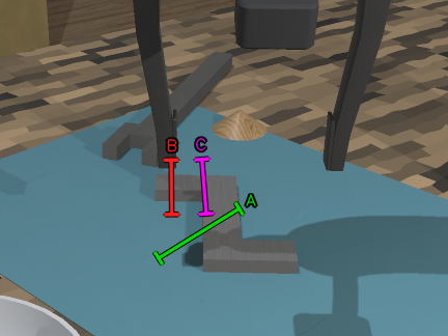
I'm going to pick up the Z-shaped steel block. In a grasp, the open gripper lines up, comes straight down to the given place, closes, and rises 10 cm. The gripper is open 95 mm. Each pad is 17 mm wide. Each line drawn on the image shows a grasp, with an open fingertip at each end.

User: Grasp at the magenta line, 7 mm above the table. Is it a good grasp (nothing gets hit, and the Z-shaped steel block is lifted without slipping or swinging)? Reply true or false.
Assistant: false
